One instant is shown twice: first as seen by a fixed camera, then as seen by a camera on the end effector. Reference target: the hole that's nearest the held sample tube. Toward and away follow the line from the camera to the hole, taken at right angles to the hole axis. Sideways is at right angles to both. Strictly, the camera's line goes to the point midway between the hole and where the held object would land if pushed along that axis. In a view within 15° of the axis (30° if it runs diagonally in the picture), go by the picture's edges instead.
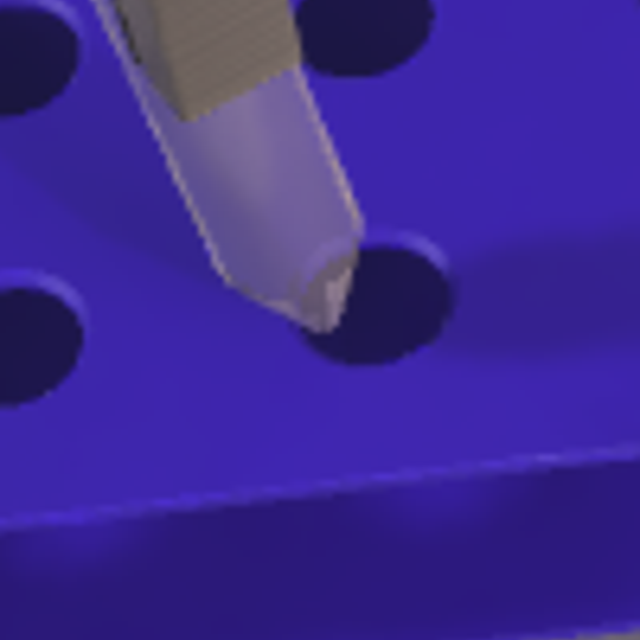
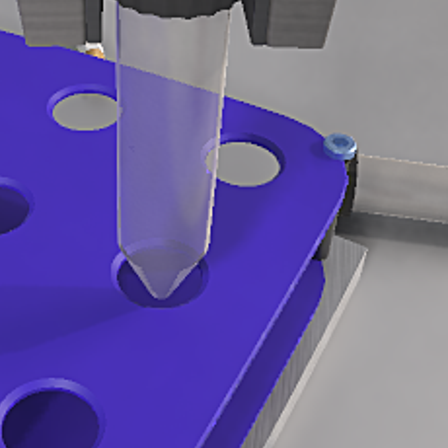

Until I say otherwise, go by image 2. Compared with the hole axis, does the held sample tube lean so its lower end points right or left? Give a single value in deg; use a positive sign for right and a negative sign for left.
-0.3
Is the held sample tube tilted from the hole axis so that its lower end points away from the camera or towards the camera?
Away
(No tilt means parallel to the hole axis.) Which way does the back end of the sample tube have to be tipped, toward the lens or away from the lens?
Away from the lens
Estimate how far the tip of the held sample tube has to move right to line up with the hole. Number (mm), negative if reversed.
-0.2
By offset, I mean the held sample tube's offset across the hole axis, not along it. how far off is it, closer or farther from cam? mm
closer, 5.3 mm
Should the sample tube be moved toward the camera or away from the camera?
away from the camera
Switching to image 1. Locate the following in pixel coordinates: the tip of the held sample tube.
(321, 316)
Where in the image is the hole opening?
(371, 297)
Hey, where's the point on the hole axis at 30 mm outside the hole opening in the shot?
(306, 96)
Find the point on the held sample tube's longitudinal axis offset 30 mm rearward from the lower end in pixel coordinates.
(238, 124)
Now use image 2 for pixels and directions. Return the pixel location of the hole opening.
(160, 272)
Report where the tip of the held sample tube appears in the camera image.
(160, 290)
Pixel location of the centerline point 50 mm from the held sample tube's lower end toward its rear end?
(172, 38)
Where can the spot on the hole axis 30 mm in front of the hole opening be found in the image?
(165, 132)
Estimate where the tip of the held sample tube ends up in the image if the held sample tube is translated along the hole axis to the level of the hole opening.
(160, 295)
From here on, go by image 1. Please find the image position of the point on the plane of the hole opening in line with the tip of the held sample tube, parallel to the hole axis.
(324, 324)
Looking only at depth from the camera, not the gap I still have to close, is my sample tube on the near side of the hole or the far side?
It's on the near side.
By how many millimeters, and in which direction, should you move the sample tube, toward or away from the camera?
1.4 mm away from the camera
